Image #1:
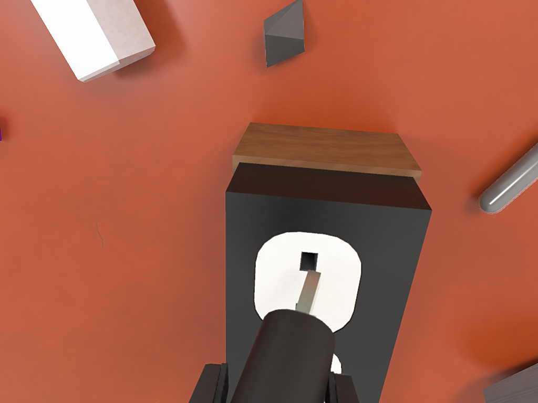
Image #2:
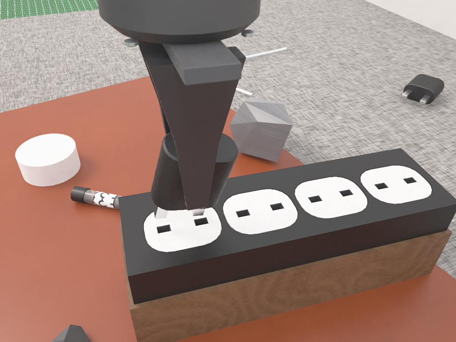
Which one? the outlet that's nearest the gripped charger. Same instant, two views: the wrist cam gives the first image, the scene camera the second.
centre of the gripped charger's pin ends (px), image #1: (312, 298)
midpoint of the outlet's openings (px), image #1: (305, 288)
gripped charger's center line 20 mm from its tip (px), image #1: (296, 353)
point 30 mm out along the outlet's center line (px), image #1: (303, 359)
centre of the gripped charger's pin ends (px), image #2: (178, 214)
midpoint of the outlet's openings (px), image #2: (182, 225)
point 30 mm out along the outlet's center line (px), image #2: (179, 186)
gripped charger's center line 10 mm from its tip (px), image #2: (182, 204)
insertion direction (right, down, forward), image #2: [-0.02, 0.78, 0.62]
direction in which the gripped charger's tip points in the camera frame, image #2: [-0.28, 0.66, 0.70]
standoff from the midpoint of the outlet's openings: 6.7 mm
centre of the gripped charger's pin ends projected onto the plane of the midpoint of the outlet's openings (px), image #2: (179, 222)
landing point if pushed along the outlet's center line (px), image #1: (312, 285)
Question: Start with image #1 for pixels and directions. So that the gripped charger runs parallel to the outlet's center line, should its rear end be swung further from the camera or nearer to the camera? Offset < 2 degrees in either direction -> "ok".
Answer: nearer
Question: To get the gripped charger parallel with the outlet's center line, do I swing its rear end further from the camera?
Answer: no
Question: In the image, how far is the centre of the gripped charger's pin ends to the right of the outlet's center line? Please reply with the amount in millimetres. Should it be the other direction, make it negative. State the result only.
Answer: 2.4
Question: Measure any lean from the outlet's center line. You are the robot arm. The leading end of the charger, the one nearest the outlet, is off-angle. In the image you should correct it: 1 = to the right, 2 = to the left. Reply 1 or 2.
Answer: 2
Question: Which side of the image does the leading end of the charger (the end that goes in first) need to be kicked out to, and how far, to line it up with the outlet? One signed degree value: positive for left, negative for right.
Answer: 13°
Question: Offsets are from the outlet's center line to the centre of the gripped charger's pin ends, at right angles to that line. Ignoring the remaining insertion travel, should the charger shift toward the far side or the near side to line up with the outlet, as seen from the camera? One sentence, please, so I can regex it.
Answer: It should shift toward the far side.
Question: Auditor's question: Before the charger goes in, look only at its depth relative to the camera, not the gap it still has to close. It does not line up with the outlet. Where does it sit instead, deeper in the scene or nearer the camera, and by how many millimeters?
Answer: Nearer the camera, 1.3 mm
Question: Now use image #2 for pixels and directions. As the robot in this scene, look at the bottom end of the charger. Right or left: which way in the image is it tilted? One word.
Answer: left
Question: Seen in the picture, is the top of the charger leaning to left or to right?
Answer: right
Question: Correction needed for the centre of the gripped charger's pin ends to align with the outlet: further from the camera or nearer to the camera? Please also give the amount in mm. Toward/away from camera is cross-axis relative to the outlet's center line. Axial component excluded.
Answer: 2.0 mm nearer
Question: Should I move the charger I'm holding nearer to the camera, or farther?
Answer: I should move it nearer.
